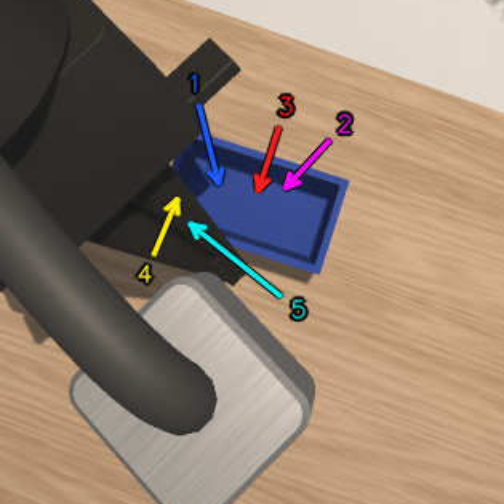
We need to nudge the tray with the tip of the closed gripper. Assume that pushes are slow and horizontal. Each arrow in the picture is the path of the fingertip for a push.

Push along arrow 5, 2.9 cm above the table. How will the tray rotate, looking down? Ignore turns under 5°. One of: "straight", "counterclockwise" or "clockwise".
clockwise
